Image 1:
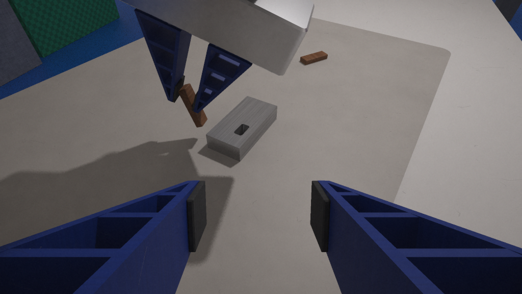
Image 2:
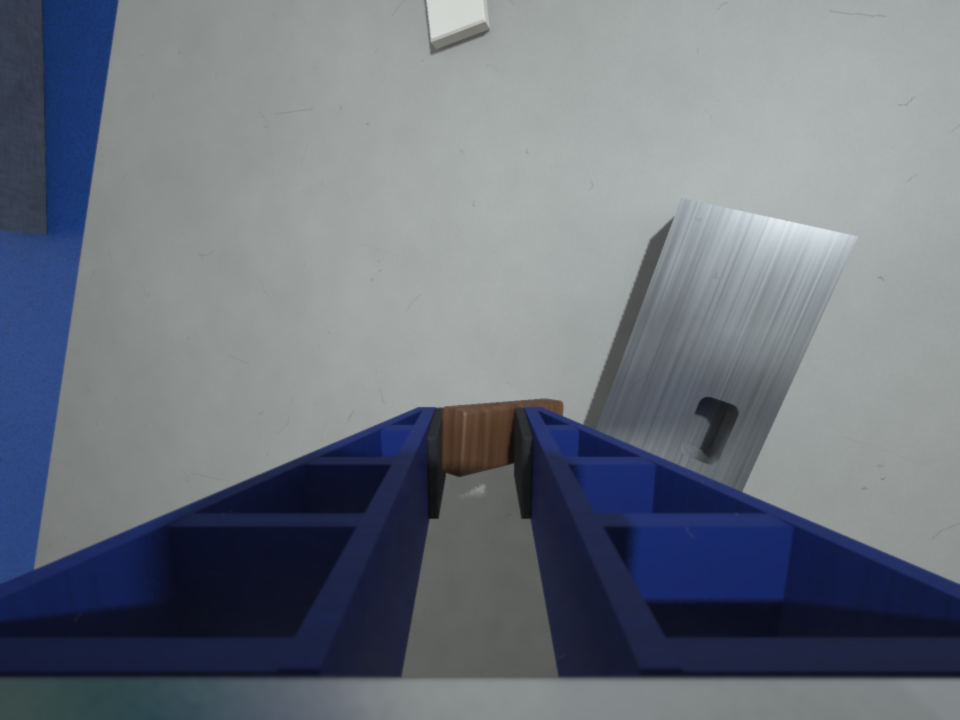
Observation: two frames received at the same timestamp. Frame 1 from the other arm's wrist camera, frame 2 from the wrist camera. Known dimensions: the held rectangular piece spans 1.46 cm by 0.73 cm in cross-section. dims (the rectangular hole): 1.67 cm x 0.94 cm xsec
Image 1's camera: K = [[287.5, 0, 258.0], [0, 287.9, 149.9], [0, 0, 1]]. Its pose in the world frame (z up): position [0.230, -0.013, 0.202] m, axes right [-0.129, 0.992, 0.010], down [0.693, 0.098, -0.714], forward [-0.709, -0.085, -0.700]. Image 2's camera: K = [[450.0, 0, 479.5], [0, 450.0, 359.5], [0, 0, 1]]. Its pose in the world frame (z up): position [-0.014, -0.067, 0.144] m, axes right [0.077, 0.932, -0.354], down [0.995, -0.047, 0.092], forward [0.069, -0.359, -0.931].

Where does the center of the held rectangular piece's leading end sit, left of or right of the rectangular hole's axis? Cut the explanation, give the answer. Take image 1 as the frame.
Left

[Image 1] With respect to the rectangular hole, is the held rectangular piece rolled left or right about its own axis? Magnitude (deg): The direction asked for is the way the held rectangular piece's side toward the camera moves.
Right, 17°

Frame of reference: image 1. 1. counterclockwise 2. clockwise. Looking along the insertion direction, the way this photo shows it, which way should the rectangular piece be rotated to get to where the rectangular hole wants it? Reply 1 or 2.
2

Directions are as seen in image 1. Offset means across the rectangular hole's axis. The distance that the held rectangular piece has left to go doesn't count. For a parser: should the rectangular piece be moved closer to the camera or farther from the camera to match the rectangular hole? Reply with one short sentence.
It should be moved closer to the camera.

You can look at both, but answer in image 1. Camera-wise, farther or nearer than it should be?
Farther

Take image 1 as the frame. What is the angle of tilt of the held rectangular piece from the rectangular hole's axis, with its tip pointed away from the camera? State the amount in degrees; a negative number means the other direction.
-13

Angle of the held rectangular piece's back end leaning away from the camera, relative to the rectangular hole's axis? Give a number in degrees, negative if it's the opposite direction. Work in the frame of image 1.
13

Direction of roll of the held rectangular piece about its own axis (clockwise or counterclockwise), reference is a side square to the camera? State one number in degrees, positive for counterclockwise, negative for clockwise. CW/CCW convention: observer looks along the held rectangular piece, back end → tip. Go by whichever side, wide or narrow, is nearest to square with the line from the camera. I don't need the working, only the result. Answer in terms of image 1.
-36

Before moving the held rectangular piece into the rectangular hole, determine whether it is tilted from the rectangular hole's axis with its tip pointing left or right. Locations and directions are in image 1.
Right

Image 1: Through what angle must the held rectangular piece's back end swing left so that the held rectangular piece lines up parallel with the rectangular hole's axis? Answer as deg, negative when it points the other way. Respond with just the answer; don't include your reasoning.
-17
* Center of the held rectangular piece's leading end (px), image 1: (202, 123)
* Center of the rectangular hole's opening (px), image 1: (241, 129)
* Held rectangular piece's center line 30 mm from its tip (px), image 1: (188, 96)
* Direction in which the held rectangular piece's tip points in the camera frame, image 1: [0.32, 0.78, 0.53]
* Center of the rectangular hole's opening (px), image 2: (709, 430)
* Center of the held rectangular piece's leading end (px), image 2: (551, 425)
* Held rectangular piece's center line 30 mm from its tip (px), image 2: (481, 436)
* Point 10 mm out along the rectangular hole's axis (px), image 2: (714, 440)
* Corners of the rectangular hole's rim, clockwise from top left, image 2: (702, 394), (741, 407), (715, 467), (678, 452)
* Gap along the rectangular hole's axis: 2 mm
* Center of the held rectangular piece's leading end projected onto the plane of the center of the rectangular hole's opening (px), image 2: (552, 423)
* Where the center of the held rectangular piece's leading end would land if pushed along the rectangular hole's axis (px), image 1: (202, 124)
